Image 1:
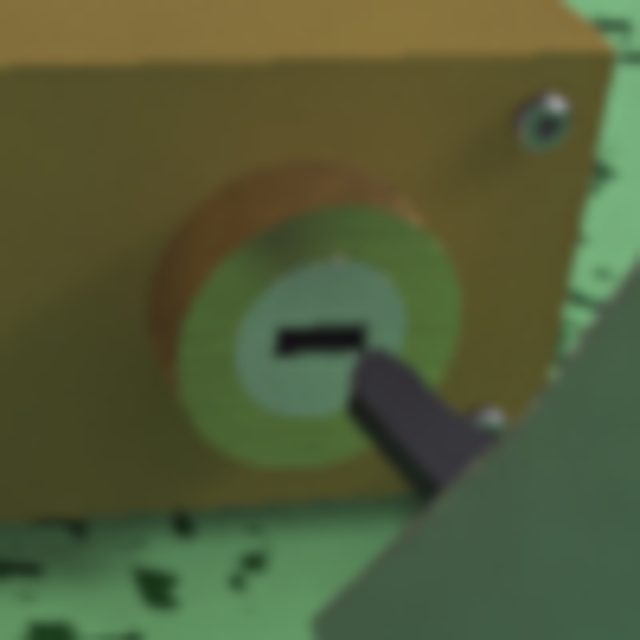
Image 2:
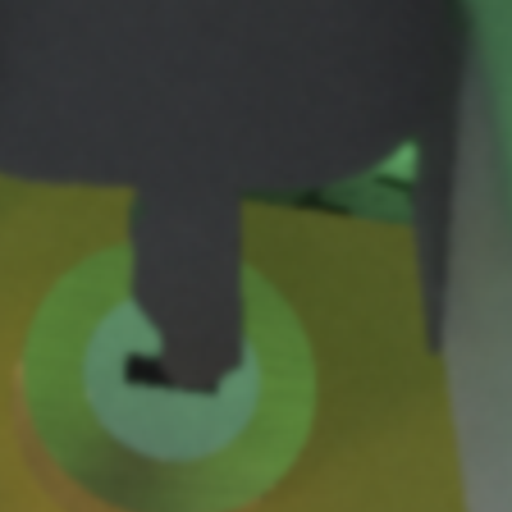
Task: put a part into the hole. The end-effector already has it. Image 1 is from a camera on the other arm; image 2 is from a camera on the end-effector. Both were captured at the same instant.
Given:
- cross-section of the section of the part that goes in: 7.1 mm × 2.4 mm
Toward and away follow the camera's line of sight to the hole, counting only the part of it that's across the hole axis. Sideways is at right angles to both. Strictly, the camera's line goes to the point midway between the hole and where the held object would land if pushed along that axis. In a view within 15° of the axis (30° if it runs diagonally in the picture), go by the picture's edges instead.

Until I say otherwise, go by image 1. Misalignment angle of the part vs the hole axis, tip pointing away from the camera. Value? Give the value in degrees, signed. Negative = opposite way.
-16

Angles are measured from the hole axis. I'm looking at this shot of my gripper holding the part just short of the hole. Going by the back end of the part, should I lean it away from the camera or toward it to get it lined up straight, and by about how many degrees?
Toward the camera, 16°

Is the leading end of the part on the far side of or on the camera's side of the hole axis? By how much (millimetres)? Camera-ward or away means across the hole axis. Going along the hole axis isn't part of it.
Camera's side, 2.2 mm

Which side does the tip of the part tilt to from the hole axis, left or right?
Left

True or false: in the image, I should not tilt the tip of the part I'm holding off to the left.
True

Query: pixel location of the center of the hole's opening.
(321, 339)

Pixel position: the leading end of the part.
(365, 362)

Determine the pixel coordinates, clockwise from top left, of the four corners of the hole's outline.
(276, 326), (370, 321), (364, 352), (271, 357)

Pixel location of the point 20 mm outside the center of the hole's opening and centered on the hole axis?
(432, 495)

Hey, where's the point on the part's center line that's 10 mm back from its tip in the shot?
(449, 456)

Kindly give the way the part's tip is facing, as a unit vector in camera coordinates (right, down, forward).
[-0.48, -0.52, 0.70]

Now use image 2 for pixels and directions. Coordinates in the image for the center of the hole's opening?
(172, 373)

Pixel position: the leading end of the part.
(193, 372)

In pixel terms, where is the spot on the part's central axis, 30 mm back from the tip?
(171, 87)

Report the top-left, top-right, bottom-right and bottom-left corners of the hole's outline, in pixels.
(125, 351), (221, 363), (219, 396), (122, 384)

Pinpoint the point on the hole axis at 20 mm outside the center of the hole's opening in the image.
(233, 264)

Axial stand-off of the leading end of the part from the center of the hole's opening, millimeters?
7.6 mm

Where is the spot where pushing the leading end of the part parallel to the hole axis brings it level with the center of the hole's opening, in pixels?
(171, 408)

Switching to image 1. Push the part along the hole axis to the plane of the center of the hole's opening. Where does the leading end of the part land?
(324, 307)
